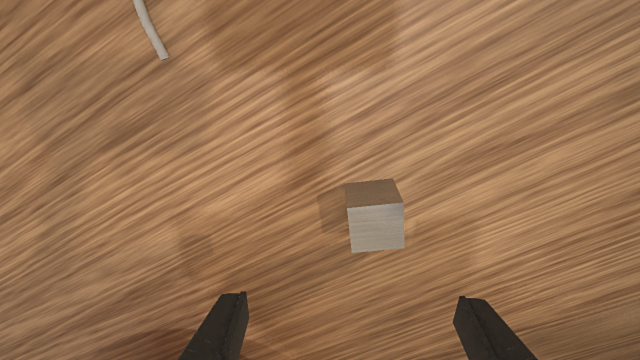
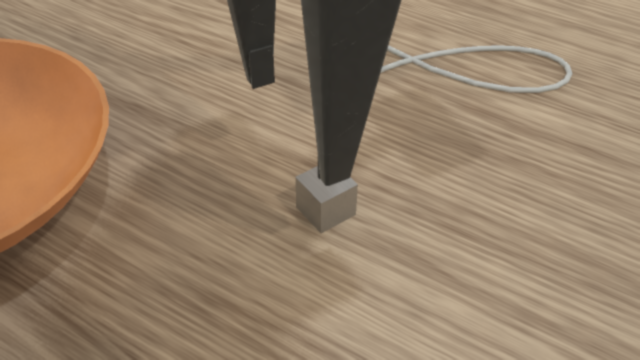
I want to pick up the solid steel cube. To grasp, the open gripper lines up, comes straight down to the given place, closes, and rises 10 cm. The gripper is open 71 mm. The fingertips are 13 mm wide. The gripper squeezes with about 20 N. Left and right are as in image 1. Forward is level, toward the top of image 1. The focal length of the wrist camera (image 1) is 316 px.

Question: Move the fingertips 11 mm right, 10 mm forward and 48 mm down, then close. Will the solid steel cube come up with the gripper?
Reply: Yes

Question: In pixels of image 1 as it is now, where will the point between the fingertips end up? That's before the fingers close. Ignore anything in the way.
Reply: (368, 209)

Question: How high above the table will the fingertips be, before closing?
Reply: 6 mm

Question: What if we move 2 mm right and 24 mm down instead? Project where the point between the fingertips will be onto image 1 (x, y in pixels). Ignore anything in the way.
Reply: (351, 260)
